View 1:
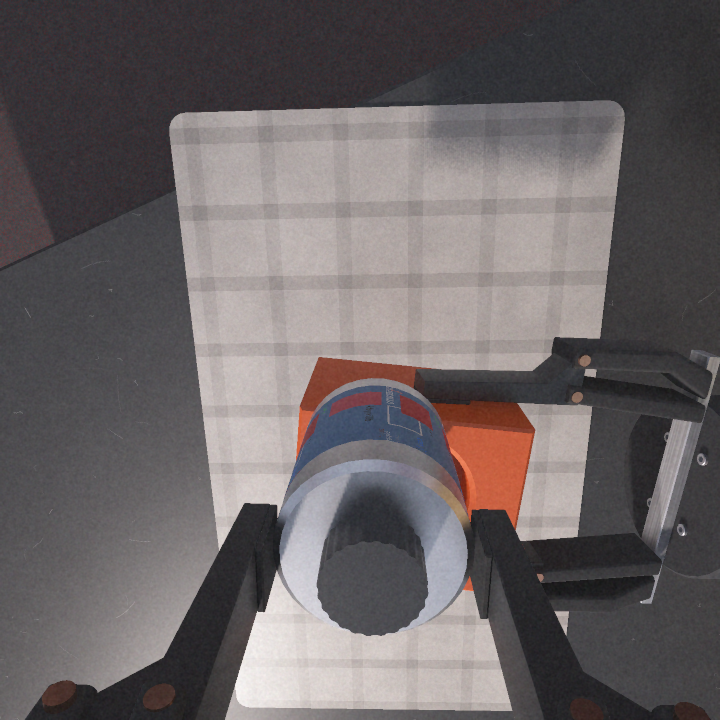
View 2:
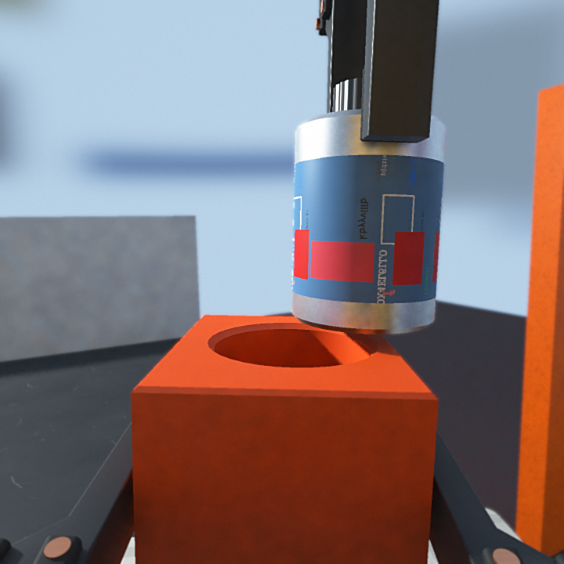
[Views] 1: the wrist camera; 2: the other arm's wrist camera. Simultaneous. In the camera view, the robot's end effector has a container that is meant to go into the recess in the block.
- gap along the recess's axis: 5 mm
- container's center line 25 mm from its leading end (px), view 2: [363, 248]
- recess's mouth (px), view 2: [292, 340]
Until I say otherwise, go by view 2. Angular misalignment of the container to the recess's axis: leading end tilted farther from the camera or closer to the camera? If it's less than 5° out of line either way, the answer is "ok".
ok
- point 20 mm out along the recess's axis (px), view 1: [404, 529]
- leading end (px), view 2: [360, 318]
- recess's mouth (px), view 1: [402, 499]
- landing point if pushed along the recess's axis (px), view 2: [360, 333]
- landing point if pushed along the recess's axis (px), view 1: [375, 436]
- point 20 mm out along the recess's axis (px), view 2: [294, 280]
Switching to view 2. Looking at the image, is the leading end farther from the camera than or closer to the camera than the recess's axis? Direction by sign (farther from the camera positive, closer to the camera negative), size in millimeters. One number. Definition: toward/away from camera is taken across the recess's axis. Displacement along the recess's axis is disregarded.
15
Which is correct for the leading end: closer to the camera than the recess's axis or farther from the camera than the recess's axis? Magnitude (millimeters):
15 mm farther
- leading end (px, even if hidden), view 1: [375, 442]
